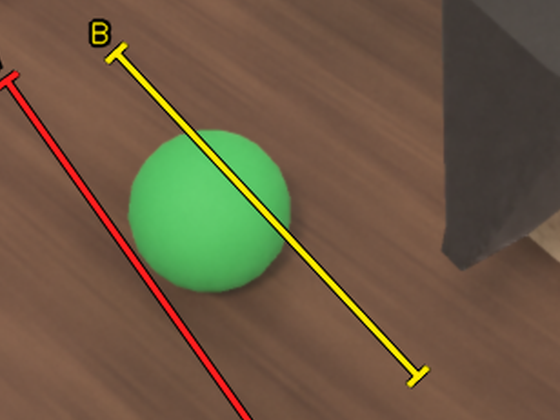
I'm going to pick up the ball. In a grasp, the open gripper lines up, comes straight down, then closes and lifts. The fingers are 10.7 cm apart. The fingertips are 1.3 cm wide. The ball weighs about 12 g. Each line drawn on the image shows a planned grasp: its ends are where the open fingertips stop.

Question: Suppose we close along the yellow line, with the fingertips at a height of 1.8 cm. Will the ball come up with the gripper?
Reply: Yes.
